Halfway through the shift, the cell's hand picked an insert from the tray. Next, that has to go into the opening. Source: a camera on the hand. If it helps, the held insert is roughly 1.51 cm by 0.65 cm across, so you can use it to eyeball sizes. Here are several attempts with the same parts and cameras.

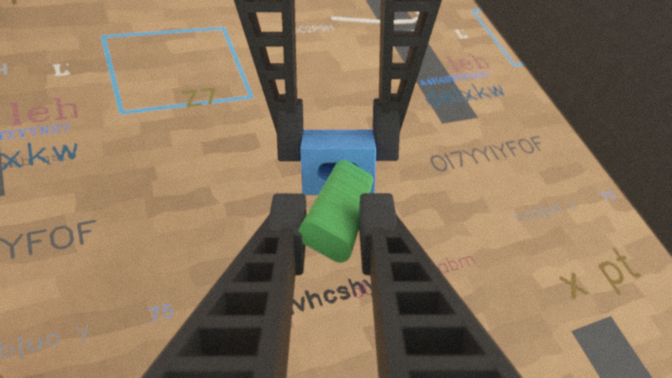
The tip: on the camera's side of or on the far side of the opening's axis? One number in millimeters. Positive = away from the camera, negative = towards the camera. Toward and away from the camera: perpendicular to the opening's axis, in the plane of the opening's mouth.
0.4
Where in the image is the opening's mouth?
(338, 172)
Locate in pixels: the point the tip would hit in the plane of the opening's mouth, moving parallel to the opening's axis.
(353, 172)
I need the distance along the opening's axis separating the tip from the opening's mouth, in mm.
1.5

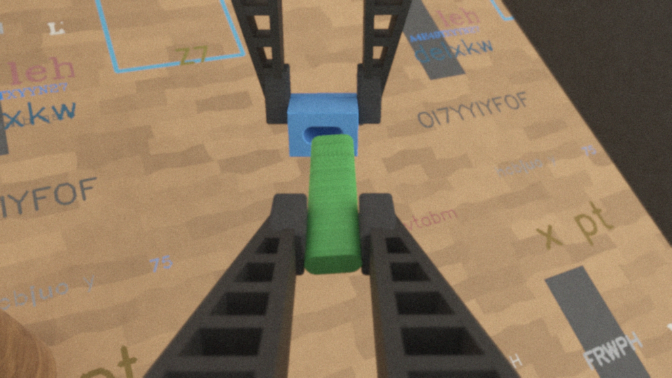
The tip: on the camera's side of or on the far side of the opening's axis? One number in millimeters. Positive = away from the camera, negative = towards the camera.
-5.3
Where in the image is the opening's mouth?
(323, 135)
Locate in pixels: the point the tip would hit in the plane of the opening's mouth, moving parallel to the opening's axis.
(332, 123)
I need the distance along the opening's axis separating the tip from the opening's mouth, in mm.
18.7

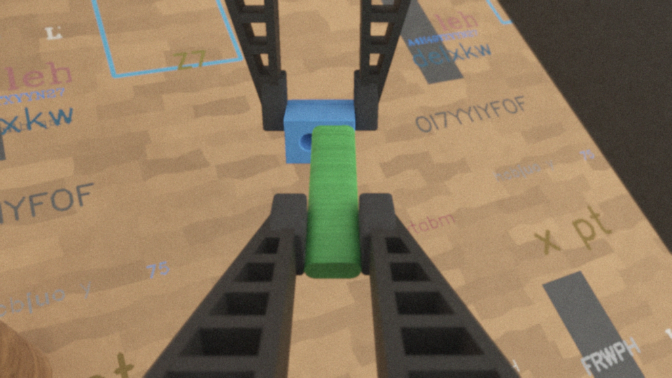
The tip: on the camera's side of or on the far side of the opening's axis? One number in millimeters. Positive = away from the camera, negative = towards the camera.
-11.8
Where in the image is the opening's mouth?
(319, 142)
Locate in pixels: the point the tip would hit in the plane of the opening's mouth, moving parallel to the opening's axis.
(333, 114)
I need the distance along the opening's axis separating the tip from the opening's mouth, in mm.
17.6

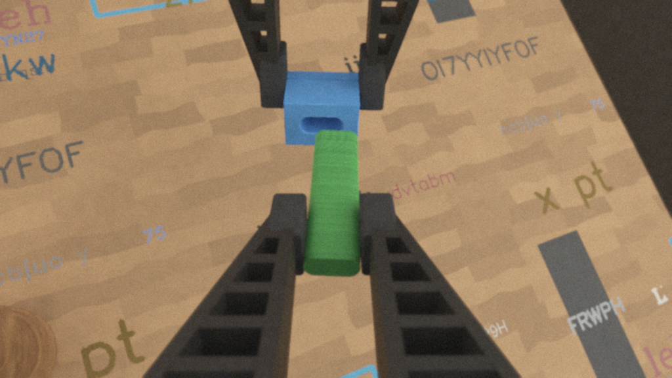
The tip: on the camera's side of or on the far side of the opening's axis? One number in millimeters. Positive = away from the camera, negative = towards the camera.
-1.1
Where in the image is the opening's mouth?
(321, 125)
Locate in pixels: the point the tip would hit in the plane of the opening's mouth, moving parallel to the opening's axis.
(336, 123)
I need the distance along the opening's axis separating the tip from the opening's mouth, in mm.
9.1

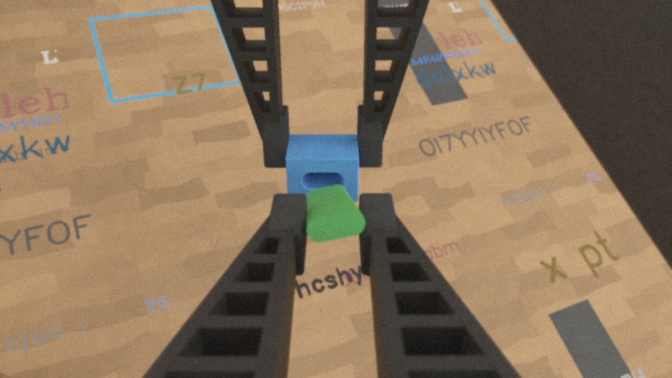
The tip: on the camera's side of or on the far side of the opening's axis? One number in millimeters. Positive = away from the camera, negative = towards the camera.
1.9
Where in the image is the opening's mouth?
(322, 181)
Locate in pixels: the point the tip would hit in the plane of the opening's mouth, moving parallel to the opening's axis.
(326, 185)
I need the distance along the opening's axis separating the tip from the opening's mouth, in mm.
7.5
